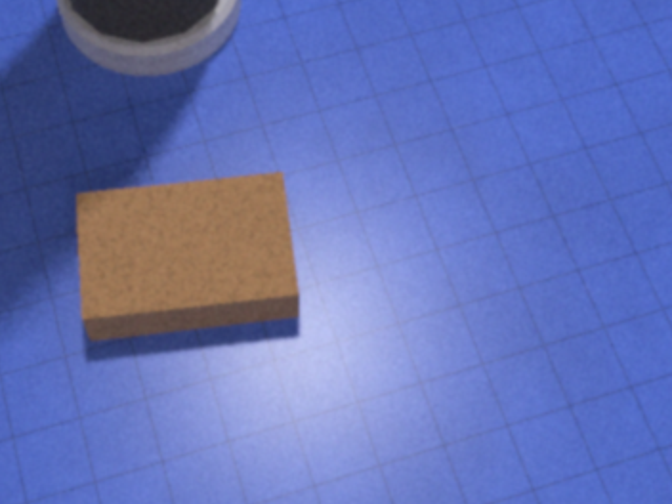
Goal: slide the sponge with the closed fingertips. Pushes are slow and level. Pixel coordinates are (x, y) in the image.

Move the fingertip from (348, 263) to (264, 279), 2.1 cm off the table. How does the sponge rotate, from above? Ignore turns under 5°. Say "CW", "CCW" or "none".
CW
